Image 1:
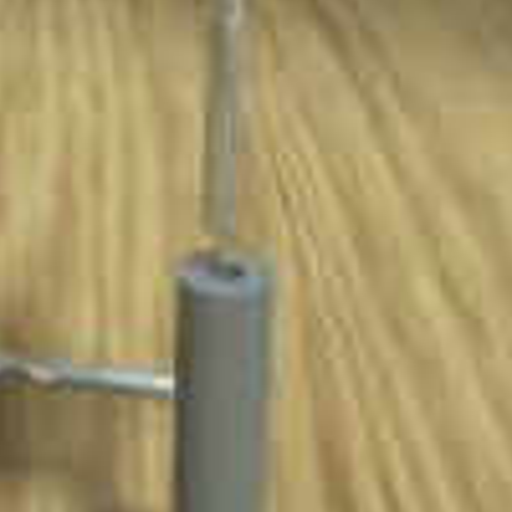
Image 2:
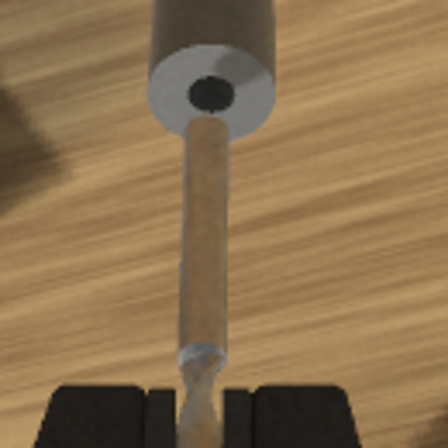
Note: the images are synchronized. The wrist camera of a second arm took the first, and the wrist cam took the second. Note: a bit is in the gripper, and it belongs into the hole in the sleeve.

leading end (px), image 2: (206, 129)
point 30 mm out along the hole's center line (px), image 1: (234, 25)
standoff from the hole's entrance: 5.5 mm
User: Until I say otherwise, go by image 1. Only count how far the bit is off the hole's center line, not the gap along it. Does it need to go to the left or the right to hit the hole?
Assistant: right
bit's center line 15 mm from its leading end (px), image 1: (223, 105)
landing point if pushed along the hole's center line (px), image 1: (217, 271)
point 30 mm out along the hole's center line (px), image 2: (205, 355)
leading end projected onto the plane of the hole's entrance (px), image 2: (207, 86)
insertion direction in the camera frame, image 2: [0.00, -0.66, 0.75]
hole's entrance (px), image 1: (226, 271)
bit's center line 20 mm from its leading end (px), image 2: (203, 303)
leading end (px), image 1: (218, 228)
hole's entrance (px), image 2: (211, 94)
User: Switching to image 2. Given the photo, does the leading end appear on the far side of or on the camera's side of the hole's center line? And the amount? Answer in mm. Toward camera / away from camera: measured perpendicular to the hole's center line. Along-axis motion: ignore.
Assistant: 0.9 mm to the camera's side
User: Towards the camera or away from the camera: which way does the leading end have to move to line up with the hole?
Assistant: away
